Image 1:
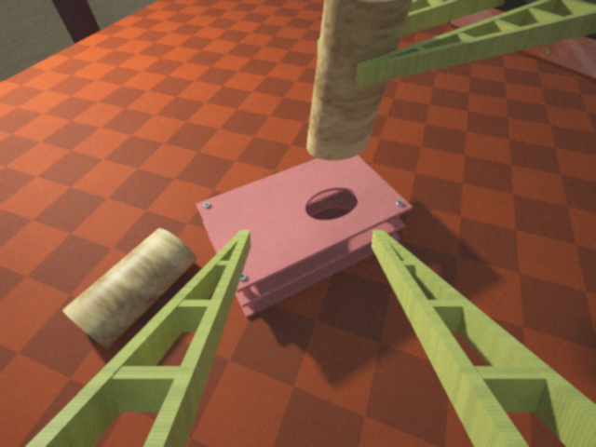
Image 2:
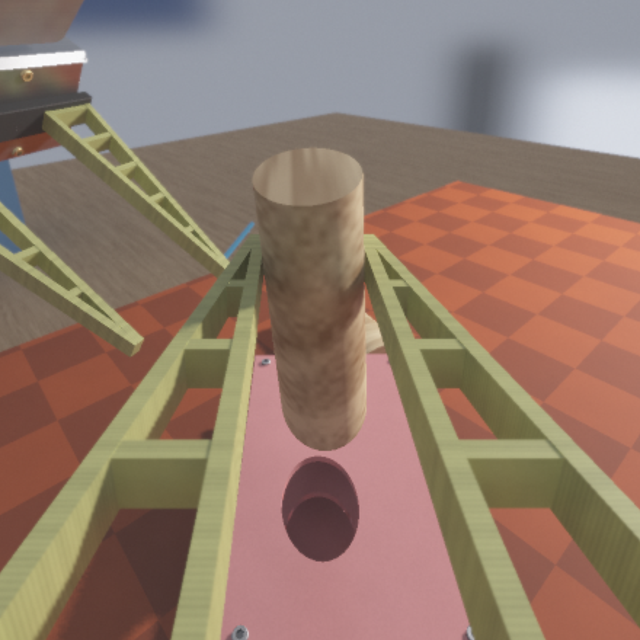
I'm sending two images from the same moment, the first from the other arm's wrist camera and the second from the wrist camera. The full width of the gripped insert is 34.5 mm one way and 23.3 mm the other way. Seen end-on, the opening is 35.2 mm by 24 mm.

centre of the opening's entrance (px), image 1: [332, 203]
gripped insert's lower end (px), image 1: [338, 143]
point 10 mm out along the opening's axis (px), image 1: [333, 191]
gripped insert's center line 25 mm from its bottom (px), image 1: [348, 97]
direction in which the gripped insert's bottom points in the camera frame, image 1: [-0.08, 0.62, 0.78]
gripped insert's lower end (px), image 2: [323, 396]
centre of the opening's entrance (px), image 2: [320, 503]
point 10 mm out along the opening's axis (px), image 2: [319, 479]
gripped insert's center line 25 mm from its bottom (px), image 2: [317, 323]
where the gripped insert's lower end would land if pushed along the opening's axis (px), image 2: [323, 505]
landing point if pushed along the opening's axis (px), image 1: [332, 201]

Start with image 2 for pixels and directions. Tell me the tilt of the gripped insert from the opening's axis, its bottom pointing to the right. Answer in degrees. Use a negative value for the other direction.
3

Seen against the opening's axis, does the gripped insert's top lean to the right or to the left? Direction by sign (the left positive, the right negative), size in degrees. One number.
3

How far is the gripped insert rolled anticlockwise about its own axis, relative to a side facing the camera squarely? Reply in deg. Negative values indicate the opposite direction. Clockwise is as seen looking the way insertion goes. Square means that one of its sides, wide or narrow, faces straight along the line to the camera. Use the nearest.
0

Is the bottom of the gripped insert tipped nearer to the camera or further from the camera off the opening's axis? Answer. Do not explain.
further

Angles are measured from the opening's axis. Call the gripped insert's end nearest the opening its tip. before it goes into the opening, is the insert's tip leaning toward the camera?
no
